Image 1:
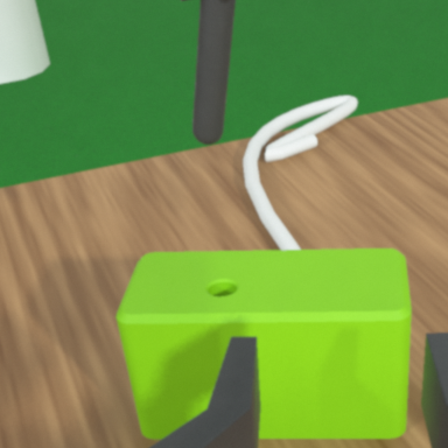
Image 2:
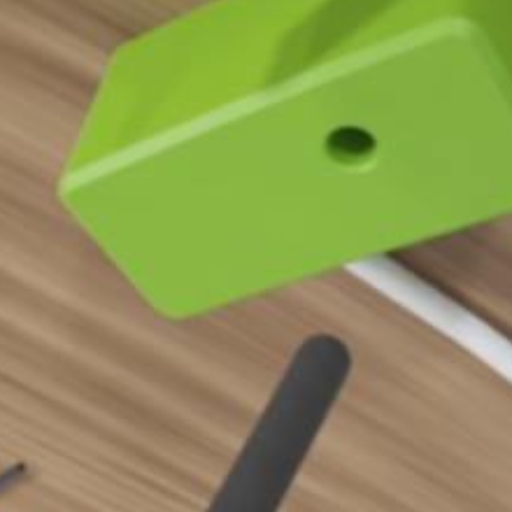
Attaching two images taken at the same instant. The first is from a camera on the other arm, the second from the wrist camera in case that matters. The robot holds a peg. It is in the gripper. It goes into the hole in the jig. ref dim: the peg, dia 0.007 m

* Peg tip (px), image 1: (206, 142)
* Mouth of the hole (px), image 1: (222, 287)
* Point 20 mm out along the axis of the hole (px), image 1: (213, 216)
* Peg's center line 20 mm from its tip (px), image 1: (213, 58)
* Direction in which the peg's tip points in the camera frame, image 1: [-0.16, 0.69, 0.71]
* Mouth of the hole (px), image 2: (351, 149)
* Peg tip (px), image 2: (332, 343)
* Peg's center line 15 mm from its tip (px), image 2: (287, 427)
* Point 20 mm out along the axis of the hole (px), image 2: (337, 238)
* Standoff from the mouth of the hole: 37.1 mm
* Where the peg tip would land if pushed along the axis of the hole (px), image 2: (361, 163)
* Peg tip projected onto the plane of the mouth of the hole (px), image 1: (223, 281)

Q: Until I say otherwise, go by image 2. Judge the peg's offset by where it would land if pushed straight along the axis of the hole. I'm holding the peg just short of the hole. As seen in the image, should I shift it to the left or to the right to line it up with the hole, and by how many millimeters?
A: To the left, 1.7 mm

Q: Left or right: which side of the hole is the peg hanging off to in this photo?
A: right

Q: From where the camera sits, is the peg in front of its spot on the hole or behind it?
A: behind

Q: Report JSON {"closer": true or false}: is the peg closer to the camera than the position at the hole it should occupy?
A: {"closer": false}

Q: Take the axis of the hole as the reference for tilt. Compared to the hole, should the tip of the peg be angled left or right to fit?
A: Left.

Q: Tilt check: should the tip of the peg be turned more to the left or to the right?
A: left
